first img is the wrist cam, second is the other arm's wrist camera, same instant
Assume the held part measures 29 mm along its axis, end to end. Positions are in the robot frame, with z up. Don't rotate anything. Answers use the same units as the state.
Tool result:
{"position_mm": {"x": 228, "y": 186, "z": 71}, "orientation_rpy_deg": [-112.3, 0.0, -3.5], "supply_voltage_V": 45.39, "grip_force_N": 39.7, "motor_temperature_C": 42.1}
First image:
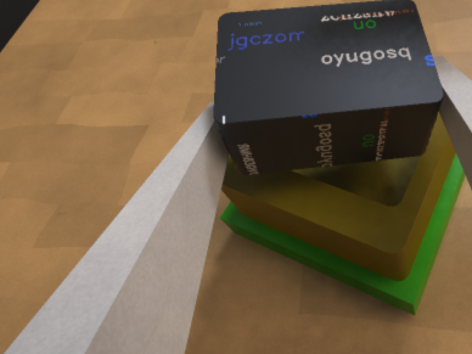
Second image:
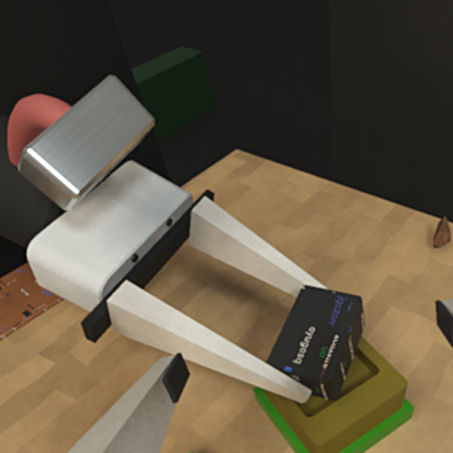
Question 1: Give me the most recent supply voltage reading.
45.39 V
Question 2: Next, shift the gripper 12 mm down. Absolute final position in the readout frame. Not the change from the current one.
{"x": 228, "y": 186, "z": 59}
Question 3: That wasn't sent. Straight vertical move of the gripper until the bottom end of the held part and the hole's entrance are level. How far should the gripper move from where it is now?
{"x": 0, "y": 0, "z": -19}
